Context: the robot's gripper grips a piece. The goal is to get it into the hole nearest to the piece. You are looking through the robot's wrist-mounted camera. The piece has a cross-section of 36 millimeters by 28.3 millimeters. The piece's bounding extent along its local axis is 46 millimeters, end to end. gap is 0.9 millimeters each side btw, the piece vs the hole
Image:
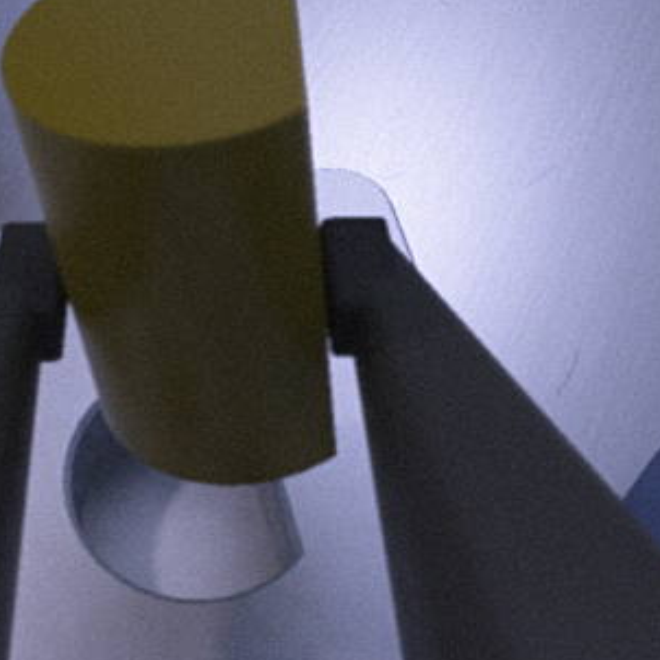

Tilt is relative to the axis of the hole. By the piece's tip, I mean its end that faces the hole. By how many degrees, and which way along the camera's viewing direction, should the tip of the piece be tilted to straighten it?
14° away from the camera
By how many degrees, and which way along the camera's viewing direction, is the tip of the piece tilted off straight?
14° toward the camera
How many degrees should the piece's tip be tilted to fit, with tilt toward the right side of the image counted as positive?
-9°
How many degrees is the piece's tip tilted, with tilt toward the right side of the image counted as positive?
9°
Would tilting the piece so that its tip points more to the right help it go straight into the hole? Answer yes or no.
no
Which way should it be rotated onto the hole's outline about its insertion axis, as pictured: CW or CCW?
CCW
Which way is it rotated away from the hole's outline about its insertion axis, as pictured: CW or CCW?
CW
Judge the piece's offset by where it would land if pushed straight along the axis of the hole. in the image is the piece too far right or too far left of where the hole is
too far right
